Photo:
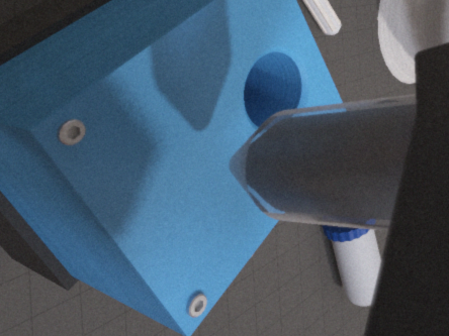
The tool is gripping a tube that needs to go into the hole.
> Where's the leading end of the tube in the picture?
[239, 164]
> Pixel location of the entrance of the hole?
[278, 90]
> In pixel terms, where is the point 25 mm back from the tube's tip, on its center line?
[302, 162]
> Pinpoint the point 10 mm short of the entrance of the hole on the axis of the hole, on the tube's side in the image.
[301, 92]
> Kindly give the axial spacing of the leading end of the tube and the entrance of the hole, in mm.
15.8
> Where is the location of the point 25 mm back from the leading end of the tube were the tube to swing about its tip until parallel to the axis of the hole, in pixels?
[313, 179]
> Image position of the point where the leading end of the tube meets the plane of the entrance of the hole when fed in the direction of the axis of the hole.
[200, 155]
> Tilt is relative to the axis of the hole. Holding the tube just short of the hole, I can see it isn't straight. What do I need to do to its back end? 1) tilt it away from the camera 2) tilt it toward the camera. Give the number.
1
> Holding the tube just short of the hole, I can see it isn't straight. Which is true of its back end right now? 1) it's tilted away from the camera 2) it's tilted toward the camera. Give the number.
2
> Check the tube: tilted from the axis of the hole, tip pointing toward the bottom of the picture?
yes
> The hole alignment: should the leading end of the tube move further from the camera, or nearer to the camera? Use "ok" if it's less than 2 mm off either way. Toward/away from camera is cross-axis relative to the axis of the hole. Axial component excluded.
further
